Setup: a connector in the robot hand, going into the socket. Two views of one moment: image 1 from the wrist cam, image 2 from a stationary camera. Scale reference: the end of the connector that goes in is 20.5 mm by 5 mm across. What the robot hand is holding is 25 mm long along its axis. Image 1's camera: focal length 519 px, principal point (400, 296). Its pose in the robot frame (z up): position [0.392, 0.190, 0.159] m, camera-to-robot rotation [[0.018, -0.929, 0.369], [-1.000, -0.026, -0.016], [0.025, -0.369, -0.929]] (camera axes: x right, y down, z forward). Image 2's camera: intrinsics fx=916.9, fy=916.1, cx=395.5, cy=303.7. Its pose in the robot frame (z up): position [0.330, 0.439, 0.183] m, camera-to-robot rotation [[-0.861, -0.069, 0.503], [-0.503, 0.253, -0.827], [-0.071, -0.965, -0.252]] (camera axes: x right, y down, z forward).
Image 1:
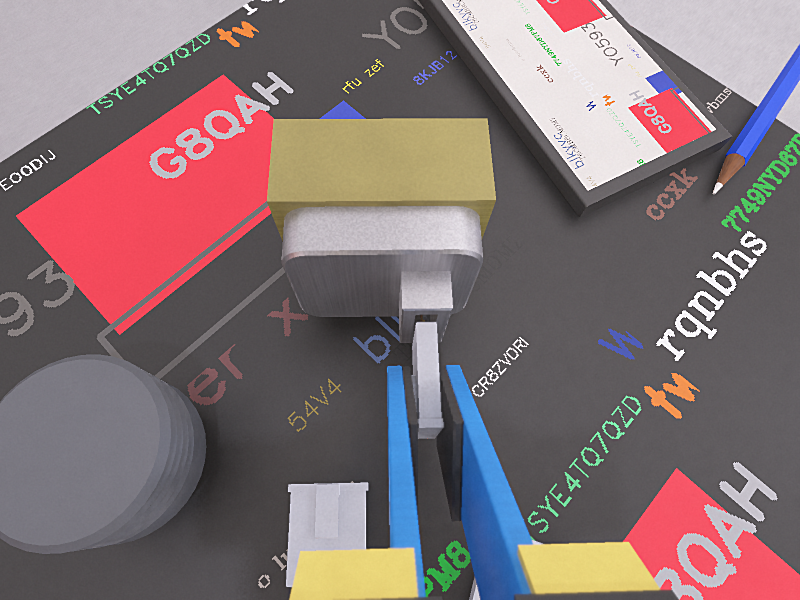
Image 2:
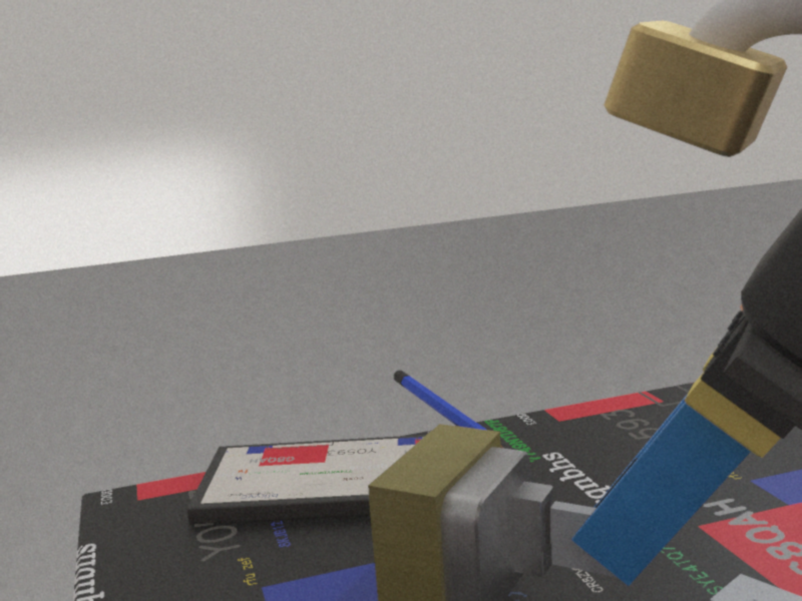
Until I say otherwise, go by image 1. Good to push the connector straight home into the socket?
Yes. It's lined up and straight, so guide it straight in.
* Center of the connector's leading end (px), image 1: (423, 334)
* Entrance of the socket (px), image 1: (423, 328)
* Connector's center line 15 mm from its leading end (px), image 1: (425, 391)
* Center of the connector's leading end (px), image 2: (553, 532)
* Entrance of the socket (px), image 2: (548, 531)
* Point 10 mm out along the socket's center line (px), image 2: (577, 536)
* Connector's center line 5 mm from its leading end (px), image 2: (567, 535)
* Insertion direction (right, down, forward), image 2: [-0.88, -0.06, 0.47]
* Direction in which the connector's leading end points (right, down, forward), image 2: [-0.88, -0.06, 0.47]
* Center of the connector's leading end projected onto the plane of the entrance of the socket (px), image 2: (548, 531)
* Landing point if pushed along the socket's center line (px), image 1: (423, 328)

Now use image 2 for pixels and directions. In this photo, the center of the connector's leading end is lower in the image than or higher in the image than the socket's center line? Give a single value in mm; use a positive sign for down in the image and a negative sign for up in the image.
0.1
